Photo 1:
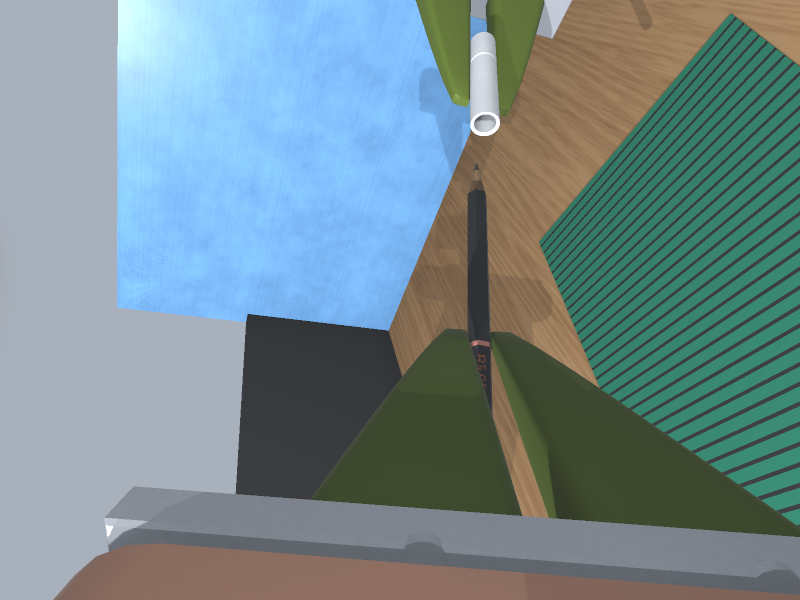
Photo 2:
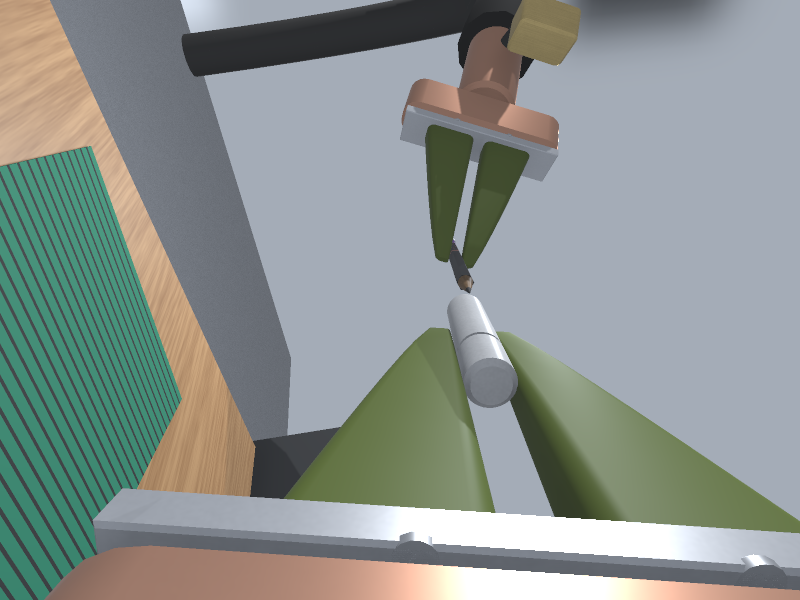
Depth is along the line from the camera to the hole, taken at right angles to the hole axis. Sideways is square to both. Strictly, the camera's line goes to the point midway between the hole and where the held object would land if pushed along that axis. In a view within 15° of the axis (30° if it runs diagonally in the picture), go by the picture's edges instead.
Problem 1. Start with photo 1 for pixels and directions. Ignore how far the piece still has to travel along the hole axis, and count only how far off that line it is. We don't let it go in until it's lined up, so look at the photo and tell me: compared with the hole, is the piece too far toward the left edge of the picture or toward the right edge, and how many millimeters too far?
Toward the left edge, 3.7 mm
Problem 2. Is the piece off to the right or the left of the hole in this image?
The left
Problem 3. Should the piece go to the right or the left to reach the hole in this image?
The right
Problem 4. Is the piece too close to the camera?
Yes.
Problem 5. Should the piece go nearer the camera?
No
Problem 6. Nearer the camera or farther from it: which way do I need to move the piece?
Farther from it.
